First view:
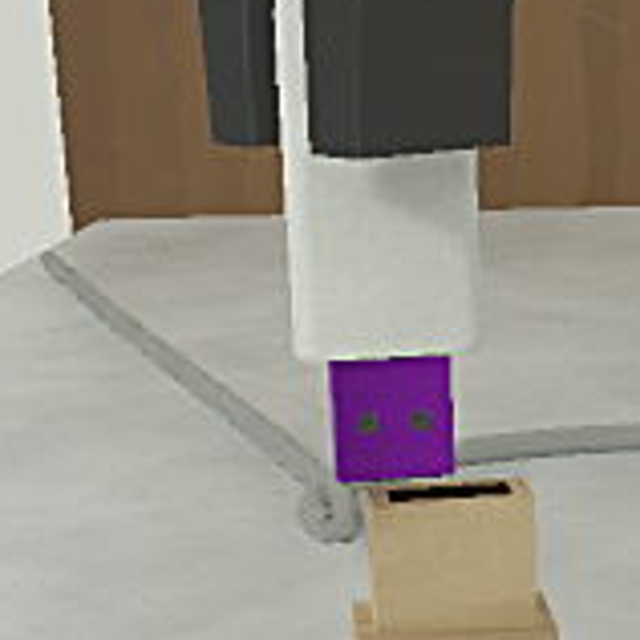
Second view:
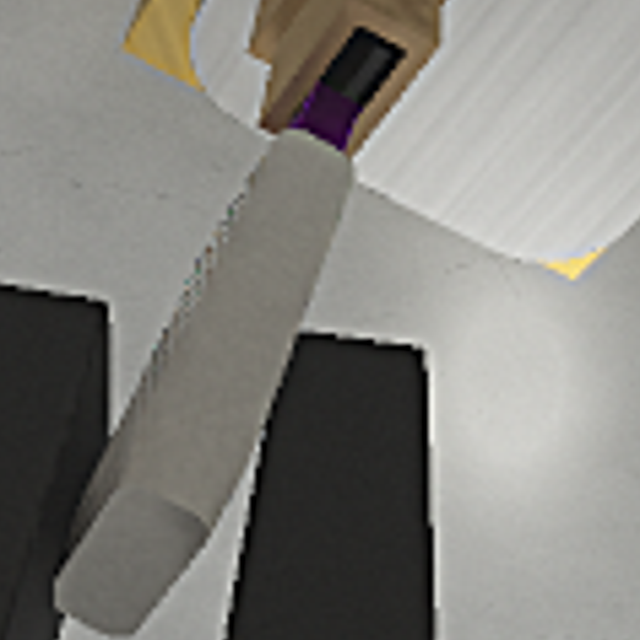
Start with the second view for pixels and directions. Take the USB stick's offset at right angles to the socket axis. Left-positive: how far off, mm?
2.5 mm
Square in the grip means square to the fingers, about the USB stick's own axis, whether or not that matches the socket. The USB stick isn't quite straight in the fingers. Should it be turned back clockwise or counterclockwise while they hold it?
It should be turned back counterclockwise, 22 degrees.
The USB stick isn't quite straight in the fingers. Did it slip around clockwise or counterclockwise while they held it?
It slipped around clockwise, 22 degrees.
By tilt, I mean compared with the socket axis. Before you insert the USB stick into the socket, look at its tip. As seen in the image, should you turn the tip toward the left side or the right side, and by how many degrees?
The left side, 8 degrees
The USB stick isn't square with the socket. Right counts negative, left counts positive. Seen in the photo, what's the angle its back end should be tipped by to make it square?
-8°
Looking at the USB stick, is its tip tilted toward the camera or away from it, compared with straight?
away
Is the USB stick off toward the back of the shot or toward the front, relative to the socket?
Toward the back
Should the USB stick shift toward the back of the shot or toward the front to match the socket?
Toward the front
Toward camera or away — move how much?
5.0 mm toward the camera.
